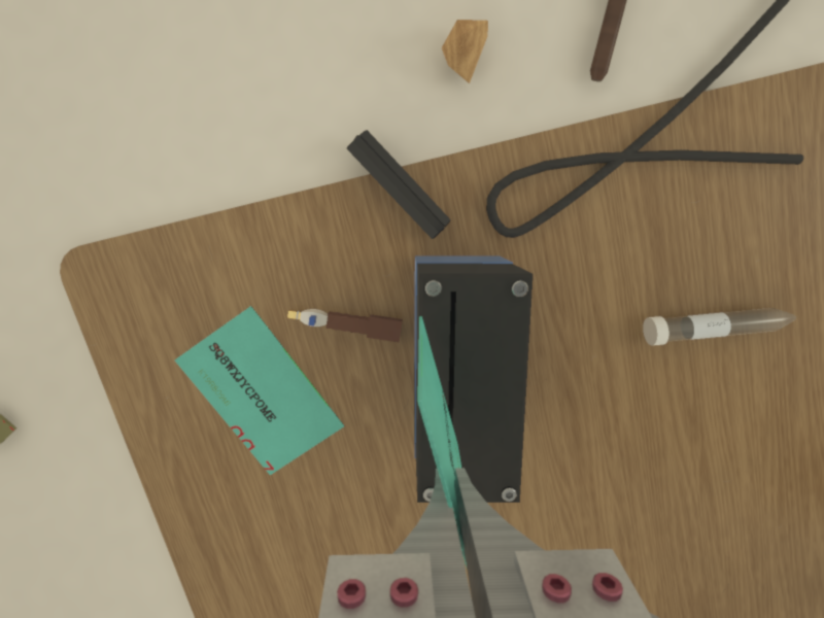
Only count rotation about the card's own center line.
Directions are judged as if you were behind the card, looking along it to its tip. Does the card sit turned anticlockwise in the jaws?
yes

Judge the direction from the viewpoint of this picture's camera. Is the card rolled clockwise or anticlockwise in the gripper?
anticlockwise

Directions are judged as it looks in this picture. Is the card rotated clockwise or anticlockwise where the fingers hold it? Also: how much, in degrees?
anticlockwise, 16°

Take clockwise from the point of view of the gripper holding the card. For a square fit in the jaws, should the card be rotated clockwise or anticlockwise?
clockwise
